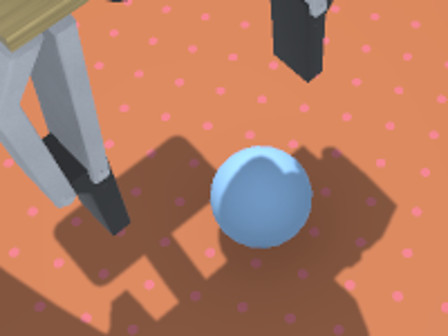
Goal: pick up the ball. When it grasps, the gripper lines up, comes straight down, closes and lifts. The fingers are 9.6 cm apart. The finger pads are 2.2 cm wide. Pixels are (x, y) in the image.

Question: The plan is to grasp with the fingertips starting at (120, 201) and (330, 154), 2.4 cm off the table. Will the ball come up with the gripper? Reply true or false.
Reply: true
